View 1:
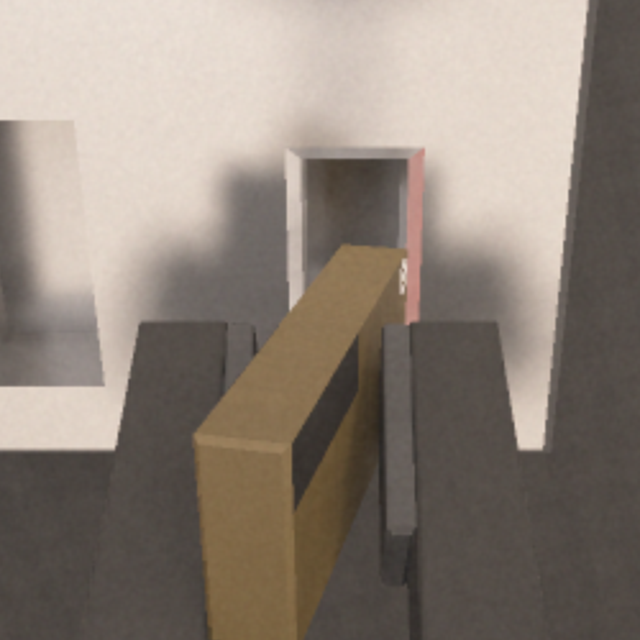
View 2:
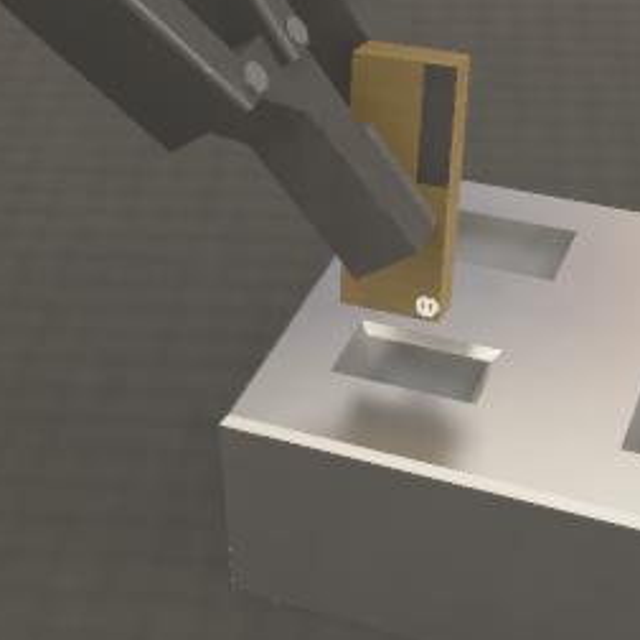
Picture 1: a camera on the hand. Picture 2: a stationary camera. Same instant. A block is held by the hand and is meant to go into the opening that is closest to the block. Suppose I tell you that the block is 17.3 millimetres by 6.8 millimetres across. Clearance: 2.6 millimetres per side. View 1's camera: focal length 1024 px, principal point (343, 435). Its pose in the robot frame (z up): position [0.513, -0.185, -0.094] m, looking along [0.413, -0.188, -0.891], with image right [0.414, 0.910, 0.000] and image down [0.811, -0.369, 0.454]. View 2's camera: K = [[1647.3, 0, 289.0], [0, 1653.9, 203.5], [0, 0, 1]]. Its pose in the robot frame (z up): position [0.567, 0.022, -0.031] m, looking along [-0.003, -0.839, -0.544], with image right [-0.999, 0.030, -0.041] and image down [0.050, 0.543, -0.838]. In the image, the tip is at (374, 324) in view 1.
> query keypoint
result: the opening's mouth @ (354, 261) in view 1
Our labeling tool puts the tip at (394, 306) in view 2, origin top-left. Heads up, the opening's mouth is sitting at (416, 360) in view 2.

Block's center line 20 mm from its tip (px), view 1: (328, 405)
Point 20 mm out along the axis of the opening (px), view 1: (356, 323)
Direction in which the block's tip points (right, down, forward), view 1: [0.23, -0.45, 0.86]
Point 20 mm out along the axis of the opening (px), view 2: (416, 264)
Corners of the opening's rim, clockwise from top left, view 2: (367, 327), (490, 354), (469, 396), (342, 367)
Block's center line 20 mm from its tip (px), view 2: (402, 193)
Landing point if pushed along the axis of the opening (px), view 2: (395, 364)
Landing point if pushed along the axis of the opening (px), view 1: (372, 287)
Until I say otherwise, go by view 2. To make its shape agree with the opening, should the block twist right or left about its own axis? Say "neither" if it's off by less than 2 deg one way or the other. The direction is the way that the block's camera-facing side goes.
neither
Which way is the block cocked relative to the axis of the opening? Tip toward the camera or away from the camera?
Toward
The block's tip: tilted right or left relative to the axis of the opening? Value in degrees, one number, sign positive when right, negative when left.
-4
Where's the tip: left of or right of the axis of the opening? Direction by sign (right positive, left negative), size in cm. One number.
-0.36
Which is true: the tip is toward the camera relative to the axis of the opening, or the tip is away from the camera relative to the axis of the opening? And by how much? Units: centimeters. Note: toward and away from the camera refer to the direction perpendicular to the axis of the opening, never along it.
Toward, 0.09 cm
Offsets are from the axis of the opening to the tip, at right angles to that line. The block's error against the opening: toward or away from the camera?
Toward
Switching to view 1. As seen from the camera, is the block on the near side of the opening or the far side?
far
